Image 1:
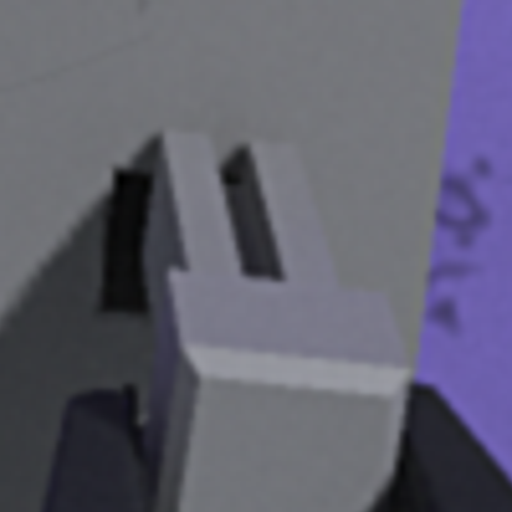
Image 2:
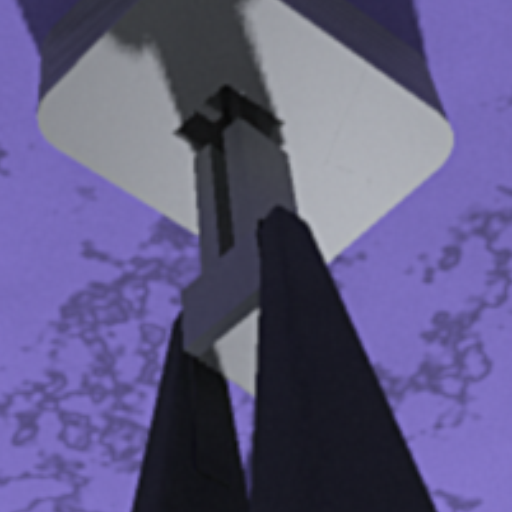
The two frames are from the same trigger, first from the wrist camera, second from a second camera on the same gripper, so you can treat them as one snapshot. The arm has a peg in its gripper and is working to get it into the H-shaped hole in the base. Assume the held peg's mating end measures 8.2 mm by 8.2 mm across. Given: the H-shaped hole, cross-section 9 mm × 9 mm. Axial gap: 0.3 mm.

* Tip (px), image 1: (218, 198)
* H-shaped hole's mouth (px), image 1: (180, 249)
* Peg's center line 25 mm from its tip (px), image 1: (269, 421)
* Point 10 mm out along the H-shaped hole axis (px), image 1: (198, 326)
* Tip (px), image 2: (240, 153)
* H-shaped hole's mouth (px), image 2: (228, 127)
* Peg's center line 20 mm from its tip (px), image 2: (255, 278)
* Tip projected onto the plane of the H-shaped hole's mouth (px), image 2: (240, 151)
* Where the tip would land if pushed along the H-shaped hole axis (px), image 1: (218, 195)

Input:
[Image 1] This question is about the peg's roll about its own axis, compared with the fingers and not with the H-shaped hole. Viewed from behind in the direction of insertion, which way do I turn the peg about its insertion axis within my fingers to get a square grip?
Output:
Anticlockwise

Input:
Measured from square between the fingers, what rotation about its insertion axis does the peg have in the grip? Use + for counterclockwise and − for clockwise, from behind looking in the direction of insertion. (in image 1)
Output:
-8°

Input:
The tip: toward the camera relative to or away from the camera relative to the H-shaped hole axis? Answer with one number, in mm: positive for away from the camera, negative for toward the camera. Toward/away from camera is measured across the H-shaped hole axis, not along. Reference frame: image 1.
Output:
-2.7

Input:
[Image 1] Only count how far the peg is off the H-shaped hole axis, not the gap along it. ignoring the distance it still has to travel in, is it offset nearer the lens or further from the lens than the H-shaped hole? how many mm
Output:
nearer the lens, 2.7 mm

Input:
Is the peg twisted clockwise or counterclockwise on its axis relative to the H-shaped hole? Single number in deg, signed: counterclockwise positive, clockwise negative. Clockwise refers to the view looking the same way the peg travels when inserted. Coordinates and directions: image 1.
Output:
-2

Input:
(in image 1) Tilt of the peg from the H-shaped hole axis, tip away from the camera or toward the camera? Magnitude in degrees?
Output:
Toward, 2°

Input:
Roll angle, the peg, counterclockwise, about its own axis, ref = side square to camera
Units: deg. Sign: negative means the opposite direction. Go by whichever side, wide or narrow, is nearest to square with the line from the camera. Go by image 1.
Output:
-20
